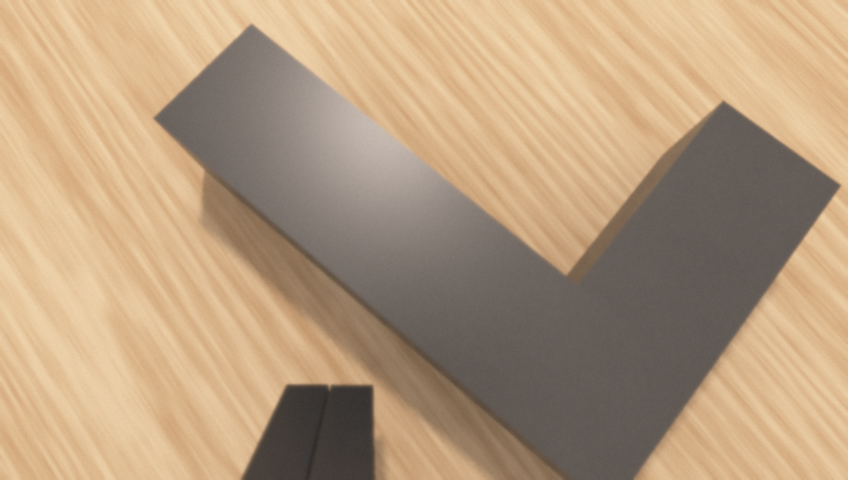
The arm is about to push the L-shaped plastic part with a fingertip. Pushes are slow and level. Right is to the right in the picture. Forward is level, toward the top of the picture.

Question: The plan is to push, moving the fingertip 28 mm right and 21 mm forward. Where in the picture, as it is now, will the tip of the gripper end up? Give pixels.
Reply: (511, 299)

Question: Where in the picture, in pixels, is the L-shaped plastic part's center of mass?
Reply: (496, 257)

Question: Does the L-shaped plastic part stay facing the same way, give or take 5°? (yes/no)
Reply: no

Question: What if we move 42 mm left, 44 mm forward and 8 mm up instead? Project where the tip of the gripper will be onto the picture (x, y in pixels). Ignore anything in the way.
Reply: (62, 147)
